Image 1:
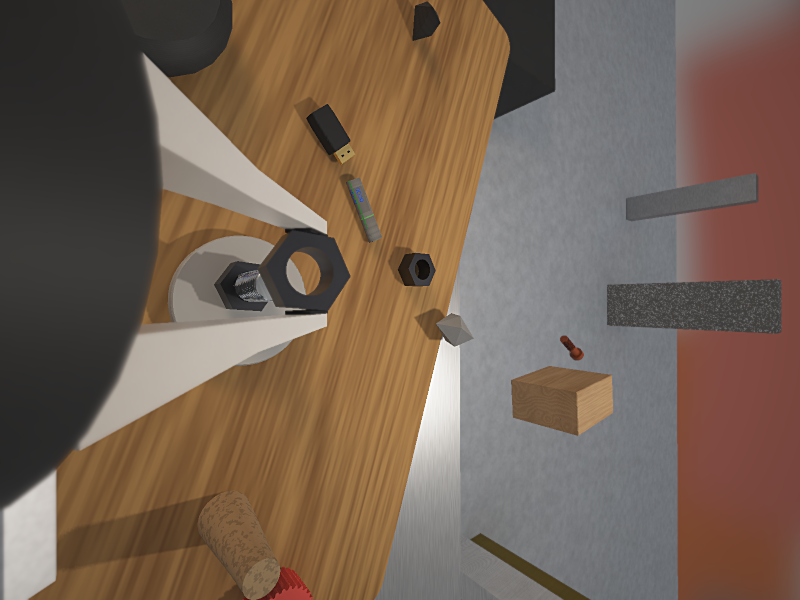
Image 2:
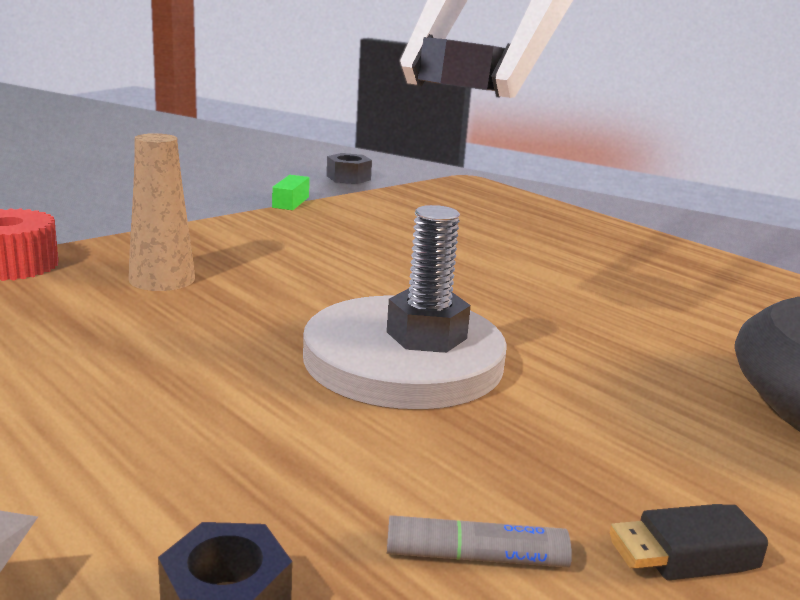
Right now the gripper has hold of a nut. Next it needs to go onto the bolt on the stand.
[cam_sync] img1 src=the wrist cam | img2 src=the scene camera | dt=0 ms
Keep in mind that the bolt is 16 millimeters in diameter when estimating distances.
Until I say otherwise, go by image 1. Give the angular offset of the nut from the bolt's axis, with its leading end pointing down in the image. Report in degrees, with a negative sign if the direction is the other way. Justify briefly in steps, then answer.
Leading end at (298, 274)
10 mm back along its center line: (307, 272)
If it were straight, that would be at (311, 272)
The difference has a component of 0.7 px up in the image
At about 2.88 px/mm, that's 0.7 / 2.88 = 0.2 mm
Its back end leans asin(0.2 / 10) = 1° that way, so its leading end points down in the image
Answer: +1
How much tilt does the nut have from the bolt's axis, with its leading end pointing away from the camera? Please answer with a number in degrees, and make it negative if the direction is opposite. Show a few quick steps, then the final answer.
If it were straight, the nut would be seen about 24° from end-on
It's seen about 17° from end-on
Its back end leans 24 - 17 = 7° toward the camera, so its leading end points away from the camera
Answer: +7
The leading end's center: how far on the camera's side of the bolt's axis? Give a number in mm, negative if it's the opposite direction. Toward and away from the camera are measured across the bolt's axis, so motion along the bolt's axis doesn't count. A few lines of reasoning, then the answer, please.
Image 1: leading end at (298, 274), bolt at (272, 284)
Image 2: leading end at (462, 85), bolt at (437, 211)
Let g be the gap along the axis, d the offset away from image 1's camera, and s the offset downward in image 1
s ≈ -3.1 mm
In image 1 it looks 9.6 mm out along the axis: 0.35 g + 0.94 d + 0.02 s = 9.6
In image 2 it looks 41.6 mm out along the axis: 0.96 g - 0.27 d + 0.08 s = 41.6
Solving: g = 42.1 mm, d = -5.4 mm
Answer: +5.4
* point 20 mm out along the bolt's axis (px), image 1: (290, 282)
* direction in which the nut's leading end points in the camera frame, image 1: [-0.53, 0.01, 0.85]
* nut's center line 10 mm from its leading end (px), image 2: (466, 54)
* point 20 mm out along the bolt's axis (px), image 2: (442, 153)
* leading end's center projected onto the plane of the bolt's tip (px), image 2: (450, 208)
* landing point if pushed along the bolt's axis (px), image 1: (260, 279)
